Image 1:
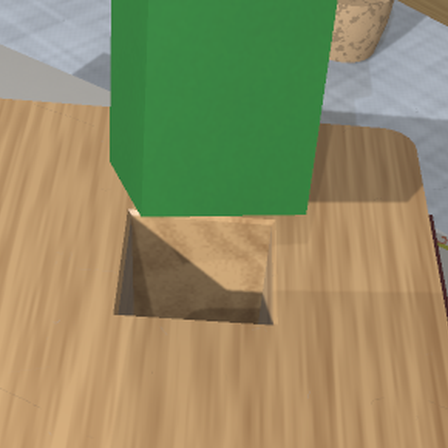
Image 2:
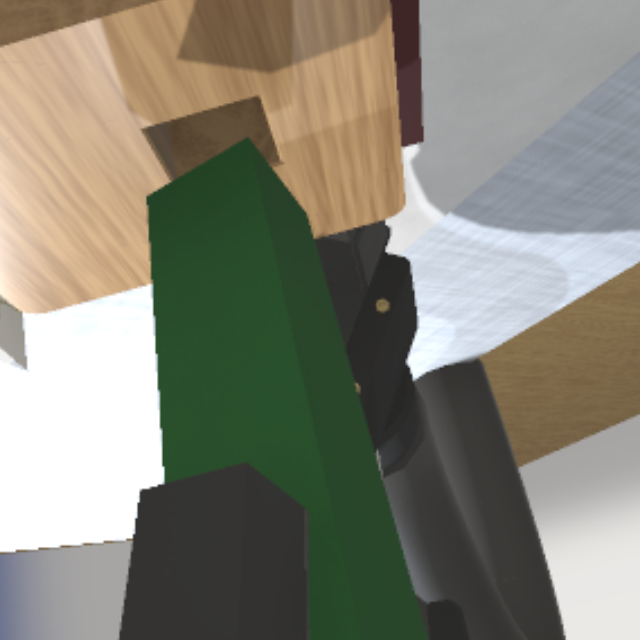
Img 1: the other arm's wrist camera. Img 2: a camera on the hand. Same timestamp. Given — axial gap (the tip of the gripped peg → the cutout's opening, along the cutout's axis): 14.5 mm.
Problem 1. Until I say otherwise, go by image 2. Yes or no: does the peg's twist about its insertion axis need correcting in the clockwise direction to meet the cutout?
Yes
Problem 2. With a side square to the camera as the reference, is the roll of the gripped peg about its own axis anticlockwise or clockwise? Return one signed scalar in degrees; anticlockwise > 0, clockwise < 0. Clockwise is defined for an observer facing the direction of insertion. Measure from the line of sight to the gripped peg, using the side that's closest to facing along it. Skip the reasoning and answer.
25
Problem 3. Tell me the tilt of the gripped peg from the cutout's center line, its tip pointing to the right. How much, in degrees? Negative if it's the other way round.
1
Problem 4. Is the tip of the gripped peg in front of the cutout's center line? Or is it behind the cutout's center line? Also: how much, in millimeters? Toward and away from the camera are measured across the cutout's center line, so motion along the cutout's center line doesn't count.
0 mm
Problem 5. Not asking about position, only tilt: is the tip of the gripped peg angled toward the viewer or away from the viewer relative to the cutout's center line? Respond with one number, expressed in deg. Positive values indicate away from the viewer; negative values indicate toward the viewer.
18
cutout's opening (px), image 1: (199,264)
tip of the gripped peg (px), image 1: (203,187)
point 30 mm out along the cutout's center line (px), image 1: (209,86)
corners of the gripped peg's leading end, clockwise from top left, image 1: (109,161), (254,162), (306,214), (141,217)
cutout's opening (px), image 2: (217,147)
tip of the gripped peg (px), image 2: (229,205)
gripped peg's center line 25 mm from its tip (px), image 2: (245,293)
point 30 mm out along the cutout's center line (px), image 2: (244,273)
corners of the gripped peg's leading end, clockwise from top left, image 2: (146,196), (248,136), (307,213), (213,265)
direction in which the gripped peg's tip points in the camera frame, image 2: [-0.18, -0.69, 0.70]
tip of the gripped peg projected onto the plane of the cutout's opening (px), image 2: (216,147)
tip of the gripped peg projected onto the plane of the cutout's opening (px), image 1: (199,264)
